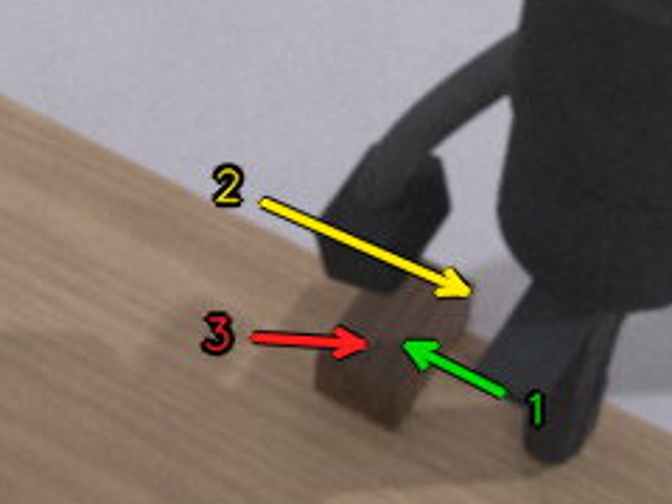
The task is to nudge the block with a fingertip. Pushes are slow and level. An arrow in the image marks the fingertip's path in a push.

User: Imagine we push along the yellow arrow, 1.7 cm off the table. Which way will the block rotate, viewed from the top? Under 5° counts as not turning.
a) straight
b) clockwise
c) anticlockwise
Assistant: b
